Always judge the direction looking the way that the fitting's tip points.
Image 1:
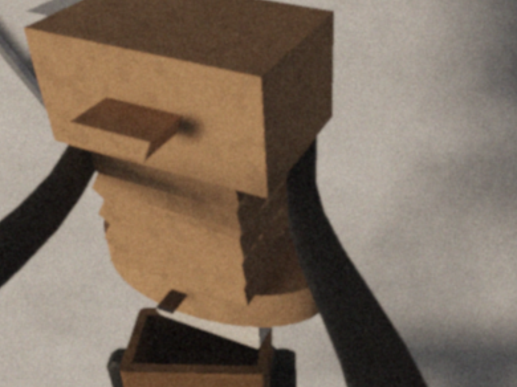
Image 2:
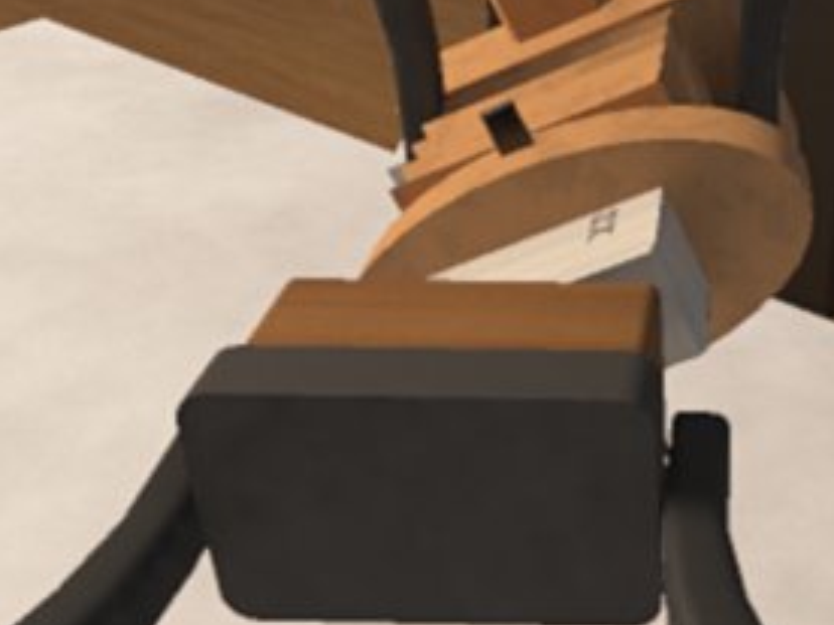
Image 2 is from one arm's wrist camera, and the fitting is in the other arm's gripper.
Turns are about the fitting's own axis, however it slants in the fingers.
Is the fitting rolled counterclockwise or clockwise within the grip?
clockwise
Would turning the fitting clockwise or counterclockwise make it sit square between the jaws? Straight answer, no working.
counterclockwise
